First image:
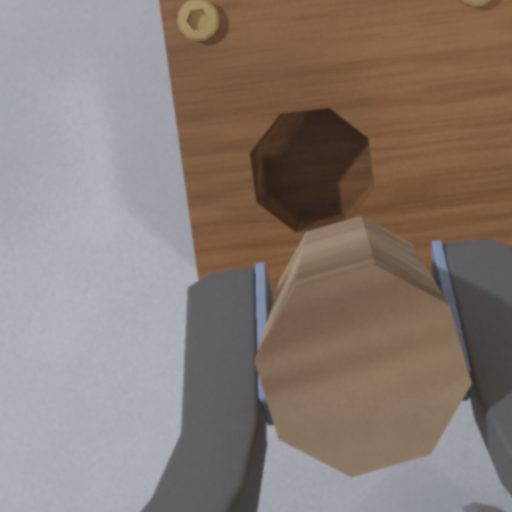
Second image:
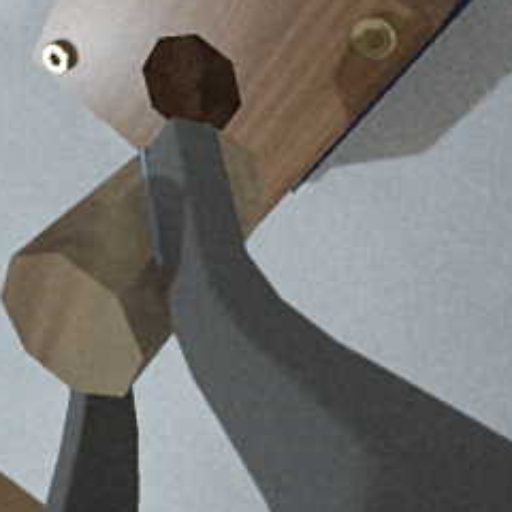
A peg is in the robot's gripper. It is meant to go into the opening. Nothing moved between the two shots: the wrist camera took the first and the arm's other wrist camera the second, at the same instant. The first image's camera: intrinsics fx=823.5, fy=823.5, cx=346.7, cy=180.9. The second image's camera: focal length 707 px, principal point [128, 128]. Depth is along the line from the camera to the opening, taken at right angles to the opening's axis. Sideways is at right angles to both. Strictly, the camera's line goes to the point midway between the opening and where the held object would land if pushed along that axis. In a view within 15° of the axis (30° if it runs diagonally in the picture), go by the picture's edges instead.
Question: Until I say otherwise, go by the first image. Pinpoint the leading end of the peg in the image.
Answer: [353, 289]

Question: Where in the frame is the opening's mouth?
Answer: [312, 170]

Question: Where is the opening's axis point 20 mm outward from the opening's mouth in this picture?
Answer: [303, 182]

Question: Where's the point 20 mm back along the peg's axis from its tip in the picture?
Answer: [358, 333]

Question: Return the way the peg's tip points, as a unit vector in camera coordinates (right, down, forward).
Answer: [-0.02, -0.09, 1.00]

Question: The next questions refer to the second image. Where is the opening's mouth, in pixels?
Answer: [190, 86]

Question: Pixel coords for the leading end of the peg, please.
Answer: [207, 183]

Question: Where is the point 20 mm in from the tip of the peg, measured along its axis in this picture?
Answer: [129, 262]

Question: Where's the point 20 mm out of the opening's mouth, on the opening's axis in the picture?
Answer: [123, 137]

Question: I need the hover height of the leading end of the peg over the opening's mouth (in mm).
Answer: 20.6

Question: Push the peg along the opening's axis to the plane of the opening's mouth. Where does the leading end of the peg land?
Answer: [268, 121]

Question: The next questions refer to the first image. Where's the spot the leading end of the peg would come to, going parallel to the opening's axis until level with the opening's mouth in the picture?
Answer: [353, 258]

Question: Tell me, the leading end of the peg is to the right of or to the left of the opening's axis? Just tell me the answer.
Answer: Right

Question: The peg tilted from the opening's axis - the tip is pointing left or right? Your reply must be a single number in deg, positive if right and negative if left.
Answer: -2

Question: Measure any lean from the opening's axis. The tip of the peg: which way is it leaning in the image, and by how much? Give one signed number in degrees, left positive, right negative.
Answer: 2°

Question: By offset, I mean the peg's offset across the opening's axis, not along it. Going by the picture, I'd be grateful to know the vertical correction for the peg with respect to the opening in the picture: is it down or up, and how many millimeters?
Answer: Up, 13.0 mm

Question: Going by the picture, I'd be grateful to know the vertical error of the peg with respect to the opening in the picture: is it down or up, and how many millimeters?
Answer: Down, 13.0 mm

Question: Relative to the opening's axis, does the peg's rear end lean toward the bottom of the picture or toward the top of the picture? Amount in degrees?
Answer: 0°

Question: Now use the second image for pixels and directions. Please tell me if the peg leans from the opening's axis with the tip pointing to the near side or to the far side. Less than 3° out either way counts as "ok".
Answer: ok

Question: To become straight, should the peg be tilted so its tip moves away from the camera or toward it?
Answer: It should be tilted so its tip moves toward the camera.
